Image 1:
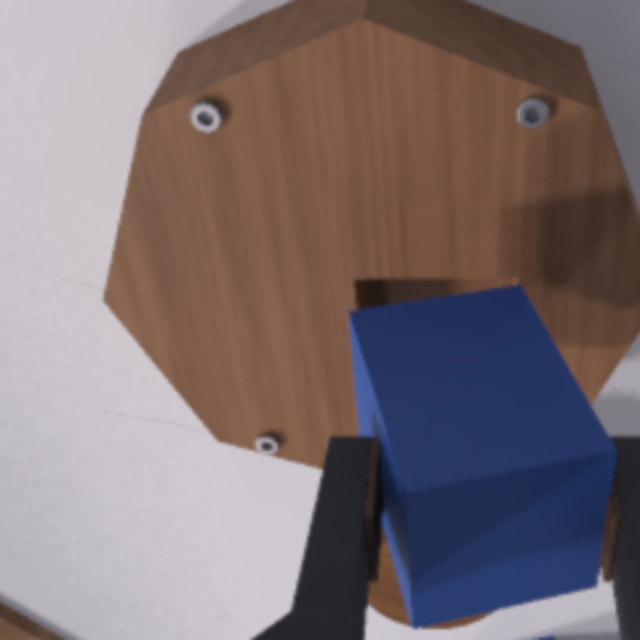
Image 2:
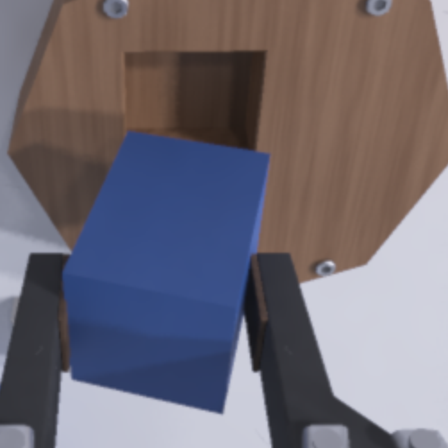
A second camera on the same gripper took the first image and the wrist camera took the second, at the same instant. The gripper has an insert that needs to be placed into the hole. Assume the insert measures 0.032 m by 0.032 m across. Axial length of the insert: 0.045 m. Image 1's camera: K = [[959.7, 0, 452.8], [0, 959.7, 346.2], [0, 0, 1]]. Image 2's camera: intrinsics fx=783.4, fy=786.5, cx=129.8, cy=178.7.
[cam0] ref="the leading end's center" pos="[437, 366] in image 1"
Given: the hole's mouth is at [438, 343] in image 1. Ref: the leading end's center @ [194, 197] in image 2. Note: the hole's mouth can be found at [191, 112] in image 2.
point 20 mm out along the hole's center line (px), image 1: [437, 406]
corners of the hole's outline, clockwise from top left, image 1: [355, 280], [517, 279], [513, 399], [366, 400]
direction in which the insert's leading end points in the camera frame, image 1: [-0.26, -0.59, 0.76]
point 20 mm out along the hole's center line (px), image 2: [197, 161]
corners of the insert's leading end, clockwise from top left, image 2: [127, 130], [270, 153], [255, 258], [128, 234]
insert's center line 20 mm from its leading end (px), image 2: [175, 256]
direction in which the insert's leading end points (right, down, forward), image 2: [0.26, -0.62, 0.74]
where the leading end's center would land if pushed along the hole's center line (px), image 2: [189, 146]
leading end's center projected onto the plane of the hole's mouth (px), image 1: [438, 304]
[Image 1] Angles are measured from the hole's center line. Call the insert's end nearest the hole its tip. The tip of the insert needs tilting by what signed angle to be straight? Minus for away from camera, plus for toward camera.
+2°
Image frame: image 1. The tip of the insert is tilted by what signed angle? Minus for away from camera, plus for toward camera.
-2°
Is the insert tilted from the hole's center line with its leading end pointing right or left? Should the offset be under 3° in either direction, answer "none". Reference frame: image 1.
left
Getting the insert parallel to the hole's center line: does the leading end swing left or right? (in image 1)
right
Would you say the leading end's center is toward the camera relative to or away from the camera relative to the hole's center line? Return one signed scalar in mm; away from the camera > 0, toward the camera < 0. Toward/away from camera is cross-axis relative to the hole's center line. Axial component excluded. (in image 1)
-10.4
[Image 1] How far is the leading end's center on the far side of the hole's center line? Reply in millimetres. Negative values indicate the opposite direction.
-10.4
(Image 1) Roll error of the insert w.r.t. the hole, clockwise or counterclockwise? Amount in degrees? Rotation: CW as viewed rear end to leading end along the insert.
1° clockwise
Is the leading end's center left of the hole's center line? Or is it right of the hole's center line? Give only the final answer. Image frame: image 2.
left
